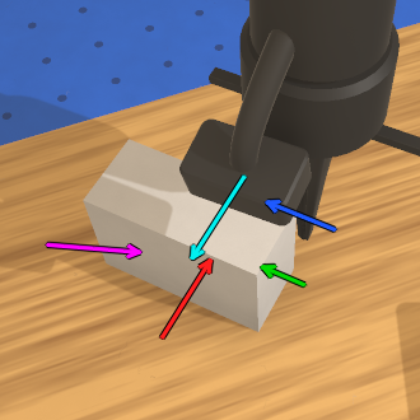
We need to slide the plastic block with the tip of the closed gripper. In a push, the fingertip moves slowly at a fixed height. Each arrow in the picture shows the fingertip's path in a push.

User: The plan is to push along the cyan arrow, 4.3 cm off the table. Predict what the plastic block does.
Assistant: It slides, and turns clockwise by about 20° (seen from above).
